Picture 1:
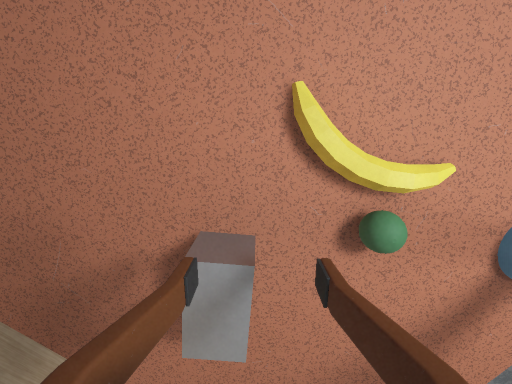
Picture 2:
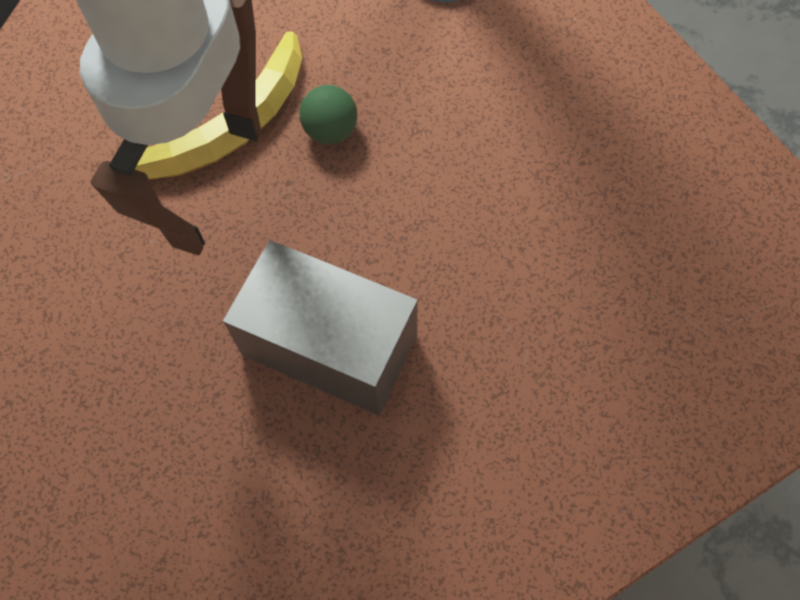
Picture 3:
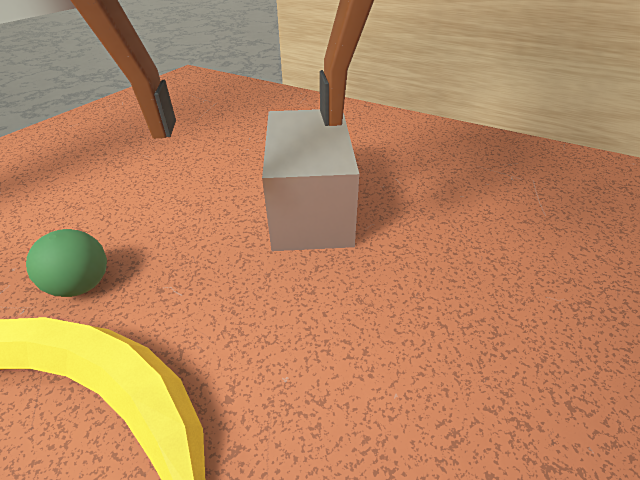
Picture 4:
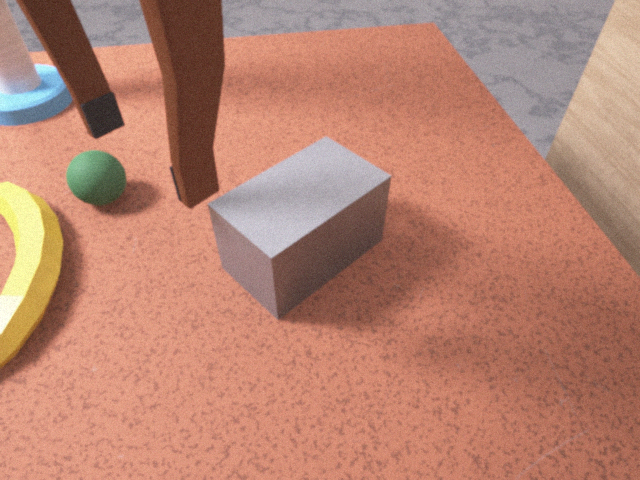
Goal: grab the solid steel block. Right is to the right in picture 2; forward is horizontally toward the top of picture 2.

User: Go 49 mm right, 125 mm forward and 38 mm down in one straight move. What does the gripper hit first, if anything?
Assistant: Nothing
